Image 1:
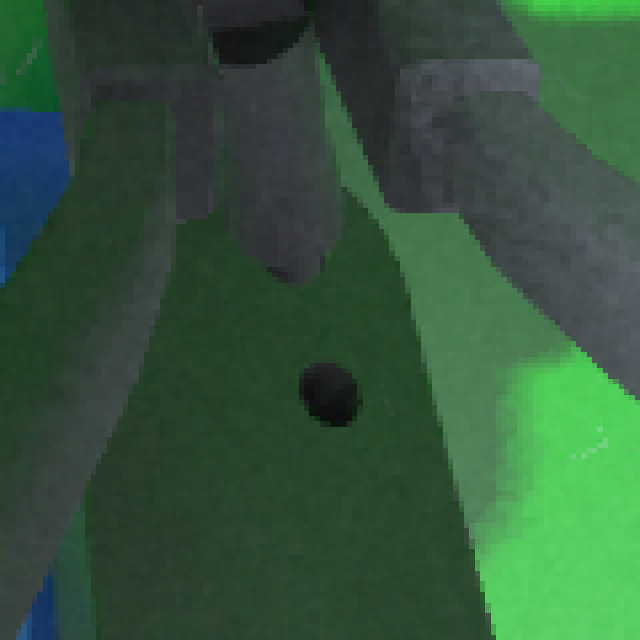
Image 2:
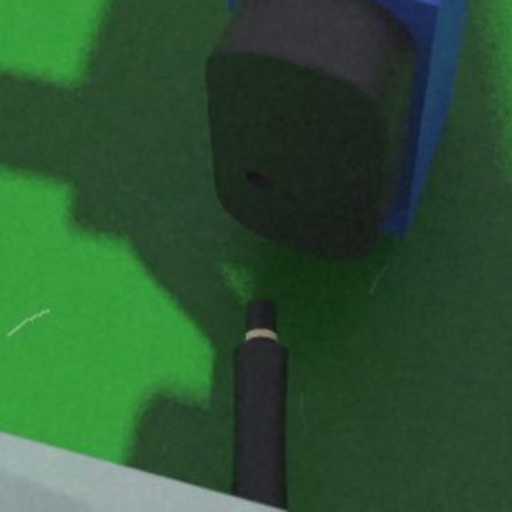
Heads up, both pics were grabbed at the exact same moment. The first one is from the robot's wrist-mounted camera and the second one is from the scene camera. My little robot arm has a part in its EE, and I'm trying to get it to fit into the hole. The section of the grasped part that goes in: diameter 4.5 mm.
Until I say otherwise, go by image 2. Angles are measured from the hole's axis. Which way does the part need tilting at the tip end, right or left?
Right
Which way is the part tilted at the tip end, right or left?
Left
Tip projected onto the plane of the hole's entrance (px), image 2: (303, 202)
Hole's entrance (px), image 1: (329, 393)
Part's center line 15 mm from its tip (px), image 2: (260, 405)
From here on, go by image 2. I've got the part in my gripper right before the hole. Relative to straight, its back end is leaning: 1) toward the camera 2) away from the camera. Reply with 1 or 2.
1
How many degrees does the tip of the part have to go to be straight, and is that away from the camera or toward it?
5°, toward the camera
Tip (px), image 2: (261, 305)
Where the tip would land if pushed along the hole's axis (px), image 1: (229, 365)
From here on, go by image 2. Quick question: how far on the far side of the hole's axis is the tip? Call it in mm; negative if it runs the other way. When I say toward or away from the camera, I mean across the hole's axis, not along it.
0.5
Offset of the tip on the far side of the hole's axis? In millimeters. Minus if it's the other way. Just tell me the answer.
0.5
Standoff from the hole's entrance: 18.3 mm
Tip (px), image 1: (293, 253)
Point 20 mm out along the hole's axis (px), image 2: (211, 293)
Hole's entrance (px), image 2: (260, 181)
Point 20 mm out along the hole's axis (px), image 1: (413, 272)
